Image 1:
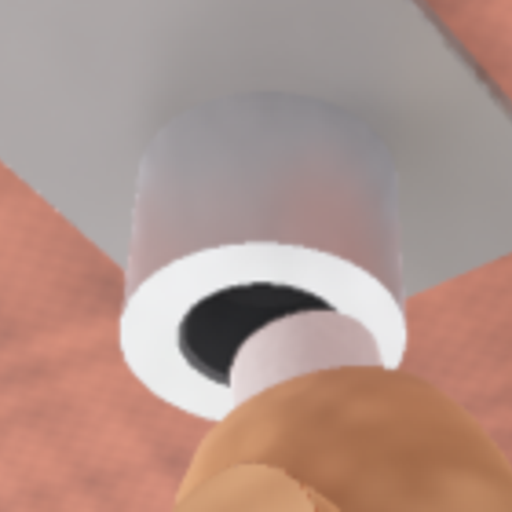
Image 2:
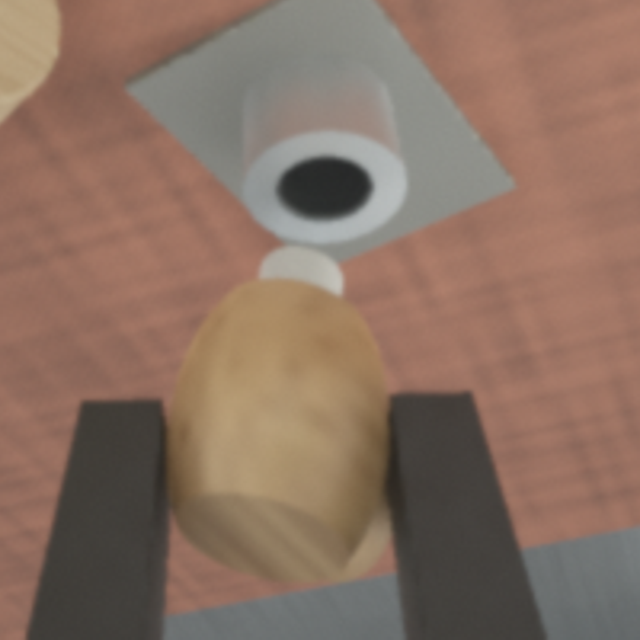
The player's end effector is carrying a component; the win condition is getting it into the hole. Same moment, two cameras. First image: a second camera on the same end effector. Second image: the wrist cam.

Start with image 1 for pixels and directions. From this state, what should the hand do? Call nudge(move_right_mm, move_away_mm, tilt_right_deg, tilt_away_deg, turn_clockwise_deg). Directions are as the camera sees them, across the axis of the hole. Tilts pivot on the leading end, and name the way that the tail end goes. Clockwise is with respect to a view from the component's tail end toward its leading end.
nudge(-2.8, 6.9, -11, 1, 0)
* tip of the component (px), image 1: [303, 359]
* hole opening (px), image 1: [263, 338]
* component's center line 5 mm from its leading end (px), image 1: [319, 430]
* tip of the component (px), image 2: [302, 272]
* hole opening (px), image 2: [324, 189]
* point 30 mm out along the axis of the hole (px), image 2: [351, 454]
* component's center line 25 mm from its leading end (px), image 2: [266, 503]
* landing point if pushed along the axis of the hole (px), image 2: [299, 226]
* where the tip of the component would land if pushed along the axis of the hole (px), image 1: [304, 274]
